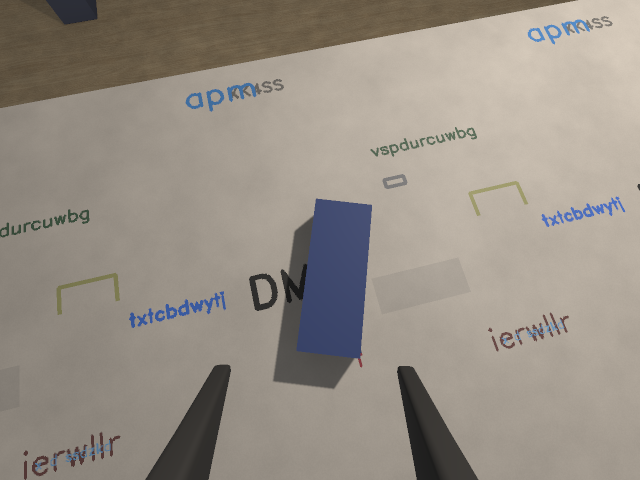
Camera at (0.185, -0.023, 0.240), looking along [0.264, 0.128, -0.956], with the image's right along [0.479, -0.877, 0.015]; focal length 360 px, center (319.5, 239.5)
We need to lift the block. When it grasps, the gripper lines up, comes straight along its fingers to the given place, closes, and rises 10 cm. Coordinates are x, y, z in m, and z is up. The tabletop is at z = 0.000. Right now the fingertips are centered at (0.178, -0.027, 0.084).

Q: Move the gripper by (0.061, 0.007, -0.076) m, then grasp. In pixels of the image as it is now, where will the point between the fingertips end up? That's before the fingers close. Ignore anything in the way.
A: (350, 272)

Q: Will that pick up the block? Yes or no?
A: Yes
